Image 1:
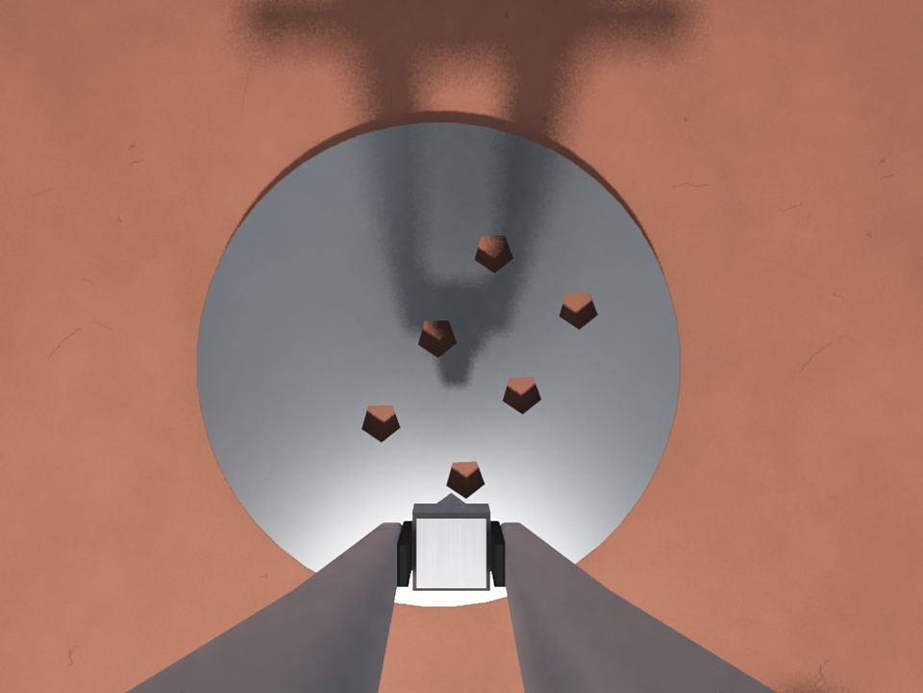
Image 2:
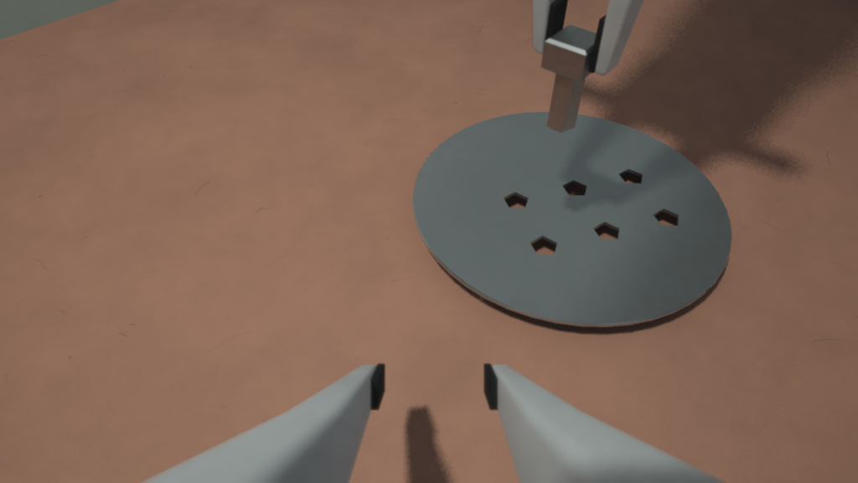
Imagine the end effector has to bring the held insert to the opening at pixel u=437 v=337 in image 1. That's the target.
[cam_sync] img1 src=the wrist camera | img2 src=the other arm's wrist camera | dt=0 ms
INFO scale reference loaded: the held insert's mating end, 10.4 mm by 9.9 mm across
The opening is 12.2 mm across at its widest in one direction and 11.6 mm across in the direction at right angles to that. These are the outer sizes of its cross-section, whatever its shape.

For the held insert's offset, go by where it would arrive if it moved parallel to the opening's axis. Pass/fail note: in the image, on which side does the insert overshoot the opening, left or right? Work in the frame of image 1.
Right
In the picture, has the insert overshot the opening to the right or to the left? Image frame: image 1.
It has overshot to the right.
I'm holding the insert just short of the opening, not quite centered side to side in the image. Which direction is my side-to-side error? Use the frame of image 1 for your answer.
Rightward.
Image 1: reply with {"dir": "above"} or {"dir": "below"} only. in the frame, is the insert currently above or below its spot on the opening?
{"dir": "below"}
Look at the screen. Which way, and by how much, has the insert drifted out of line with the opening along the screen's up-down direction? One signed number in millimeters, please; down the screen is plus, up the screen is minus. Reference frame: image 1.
+42 mm
